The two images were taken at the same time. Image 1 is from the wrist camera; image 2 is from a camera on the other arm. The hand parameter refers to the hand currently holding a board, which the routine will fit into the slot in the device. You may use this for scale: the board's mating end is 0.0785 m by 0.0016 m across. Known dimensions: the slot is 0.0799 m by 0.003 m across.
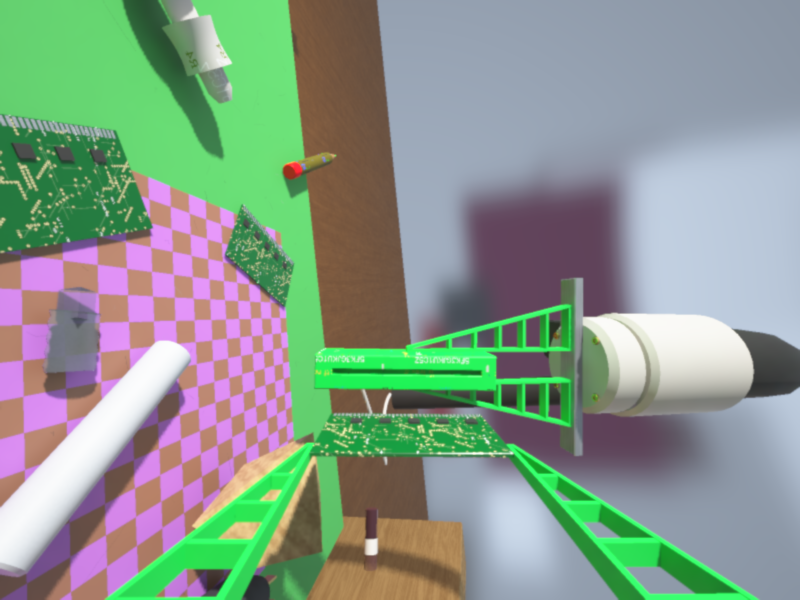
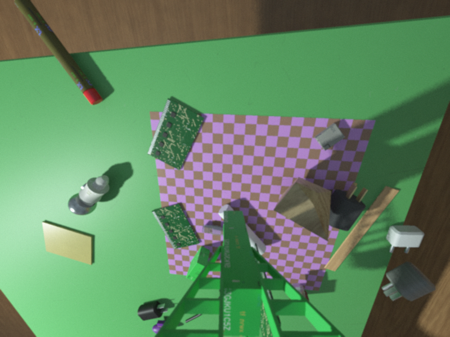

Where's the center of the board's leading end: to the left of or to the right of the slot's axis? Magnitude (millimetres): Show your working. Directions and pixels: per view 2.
Leading end at (264, 271), slot at (234, 269)
Gap along the axis ≈ 1.5 mm
Pushed straight in, it lands at (264, 270)
Its miss has a component of 29.7 px to the right
Scale that way ≈ 1.36 px/mm
Offset = 29.7 / 1.36 = 21.8 mm
Final answer: Right, 21.8 mm
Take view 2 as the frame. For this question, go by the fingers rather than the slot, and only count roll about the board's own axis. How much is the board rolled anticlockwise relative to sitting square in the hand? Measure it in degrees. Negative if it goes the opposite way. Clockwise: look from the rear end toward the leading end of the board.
0
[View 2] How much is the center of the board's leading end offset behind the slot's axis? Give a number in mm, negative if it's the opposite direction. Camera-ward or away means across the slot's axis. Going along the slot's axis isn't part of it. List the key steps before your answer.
Leading end at (264, 271), slot at (234, 269)
Gap along the axis ≈ 1.5 mm
Pushed straight in, it lands at (264, 270)
Its miss has a component of 3.6 px away from the viewer
Scale that way ≈ 0.91 px/mm
Offset = 3.6 / 0.91 = 4.0 mm
Final answer: +4.0
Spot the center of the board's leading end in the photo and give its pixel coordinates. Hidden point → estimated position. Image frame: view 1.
(406, 415)
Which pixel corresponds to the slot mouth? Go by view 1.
(407, 372)
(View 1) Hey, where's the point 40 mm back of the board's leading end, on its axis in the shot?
(411, 446)
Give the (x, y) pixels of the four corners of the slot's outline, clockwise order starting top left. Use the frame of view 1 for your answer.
(332, 368), (480, 370), (480, 376), (332, 374)
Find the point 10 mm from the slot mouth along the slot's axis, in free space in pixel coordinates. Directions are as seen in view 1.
(408, 376)
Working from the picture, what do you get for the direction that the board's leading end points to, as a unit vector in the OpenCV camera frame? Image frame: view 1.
[-0.03, 0.03, 1.00]
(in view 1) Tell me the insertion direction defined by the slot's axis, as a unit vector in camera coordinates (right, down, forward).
[-0.03, 0.03, 1.00]
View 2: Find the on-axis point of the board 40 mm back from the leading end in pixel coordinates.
(261, 317)
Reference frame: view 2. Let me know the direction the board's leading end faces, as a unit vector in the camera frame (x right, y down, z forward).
[0.02, -0.99, -0.16]
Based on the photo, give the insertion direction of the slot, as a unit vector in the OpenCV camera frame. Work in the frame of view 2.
[0.02, -0.99, -0.16]
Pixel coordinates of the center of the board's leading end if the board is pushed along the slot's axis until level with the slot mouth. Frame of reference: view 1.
(405, 414)
